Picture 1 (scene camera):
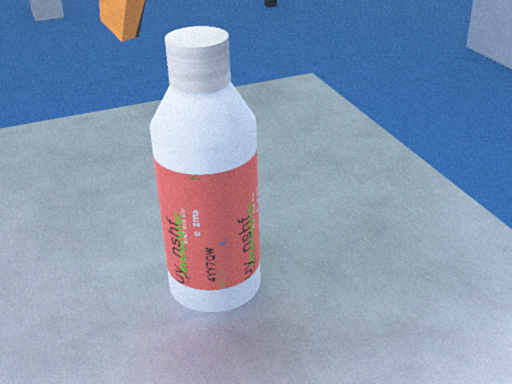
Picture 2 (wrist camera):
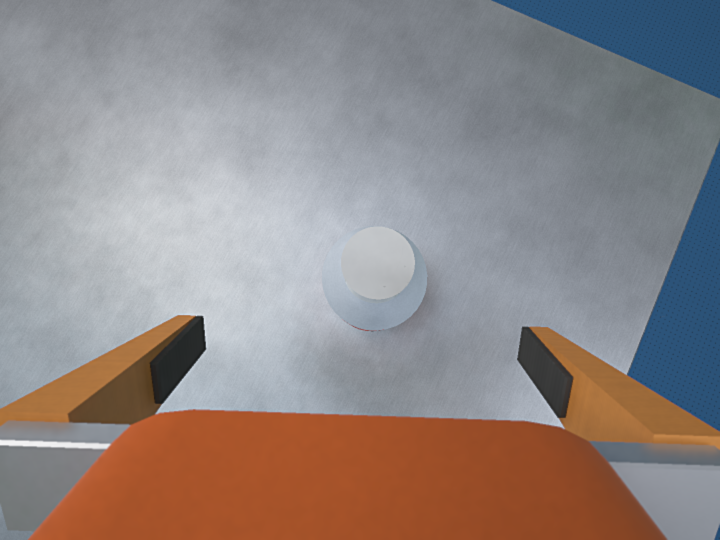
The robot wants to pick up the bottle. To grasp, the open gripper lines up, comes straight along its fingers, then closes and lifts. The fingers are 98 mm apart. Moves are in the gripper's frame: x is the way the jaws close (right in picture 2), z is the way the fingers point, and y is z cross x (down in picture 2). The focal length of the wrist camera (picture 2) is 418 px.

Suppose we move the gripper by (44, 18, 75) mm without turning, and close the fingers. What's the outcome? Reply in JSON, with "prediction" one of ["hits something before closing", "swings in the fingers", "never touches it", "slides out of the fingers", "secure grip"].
{"prediction": "hits something before closing"}

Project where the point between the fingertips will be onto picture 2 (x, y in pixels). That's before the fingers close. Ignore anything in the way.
(451, 307)

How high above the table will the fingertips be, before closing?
87 mm

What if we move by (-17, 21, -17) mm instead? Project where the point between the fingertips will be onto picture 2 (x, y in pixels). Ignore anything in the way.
(299, 429)

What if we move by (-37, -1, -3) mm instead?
(240, 335)
